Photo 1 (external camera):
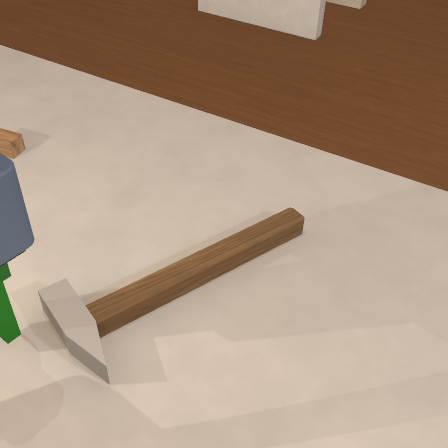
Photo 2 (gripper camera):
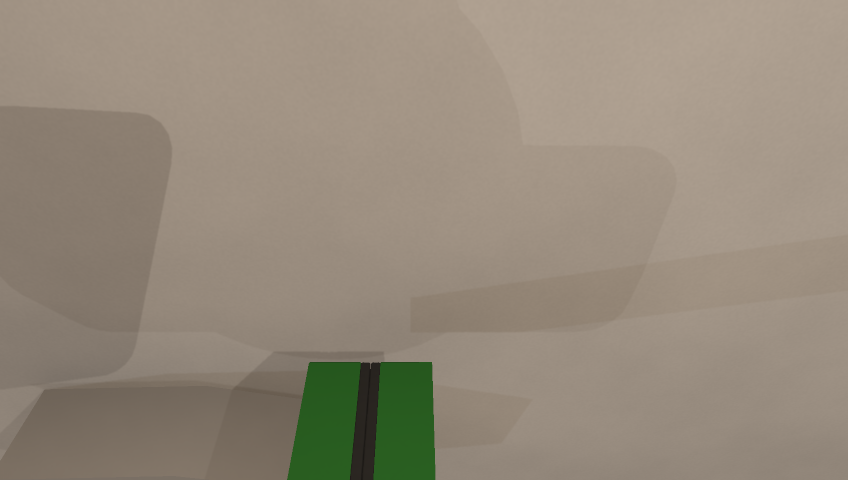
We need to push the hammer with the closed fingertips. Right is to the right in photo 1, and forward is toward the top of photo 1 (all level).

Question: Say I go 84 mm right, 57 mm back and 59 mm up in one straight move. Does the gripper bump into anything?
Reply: No
